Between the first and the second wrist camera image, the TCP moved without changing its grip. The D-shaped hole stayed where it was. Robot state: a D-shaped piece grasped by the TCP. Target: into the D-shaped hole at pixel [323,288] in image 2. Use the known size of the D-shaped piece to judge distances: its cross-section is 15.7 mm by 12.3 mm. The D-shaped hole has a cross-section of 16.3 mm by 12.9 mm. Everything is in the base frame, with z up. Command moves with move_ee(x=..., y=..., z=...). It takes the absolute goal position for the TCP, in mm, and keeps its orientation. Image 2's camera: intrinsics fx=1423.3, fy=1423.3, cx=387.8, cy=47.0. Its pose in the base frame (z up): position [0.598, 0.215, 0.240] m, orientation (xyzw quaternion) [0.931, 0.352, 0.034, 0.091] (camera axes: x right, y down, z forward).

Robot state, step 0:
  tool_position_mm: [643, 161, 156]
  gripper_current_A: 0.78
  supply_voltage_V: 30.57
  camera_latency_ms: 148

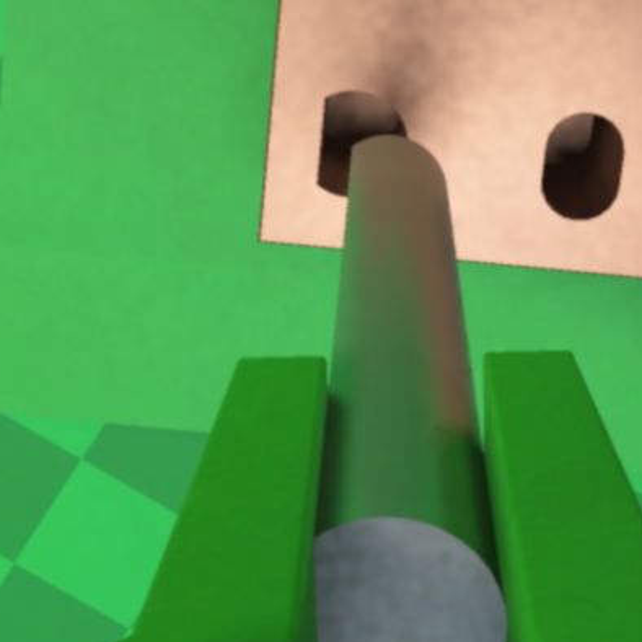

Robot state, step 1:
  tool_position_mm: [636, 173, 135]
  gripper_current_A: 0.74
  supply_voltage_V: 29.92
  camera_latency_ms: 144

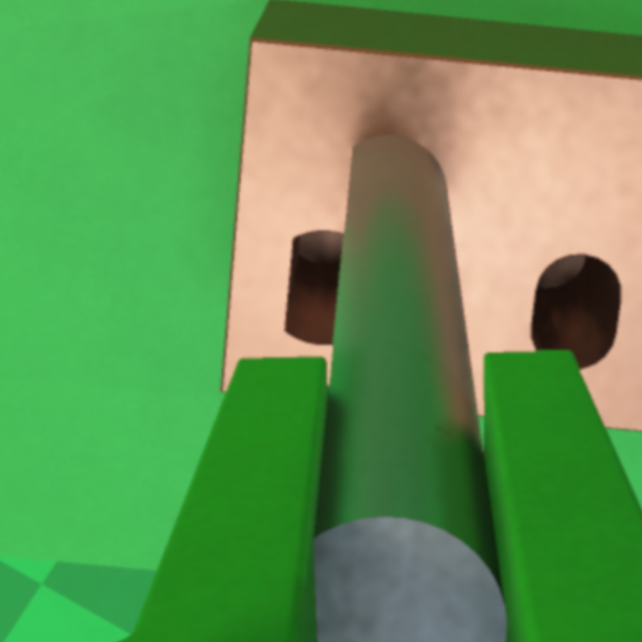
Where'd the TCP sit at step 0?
[643, 161, 156]
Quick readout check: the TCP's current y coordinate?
173
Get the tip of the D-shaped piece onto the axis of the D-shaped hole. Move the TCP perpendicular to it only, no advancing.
move_ee(x=638, y=157, z=135)
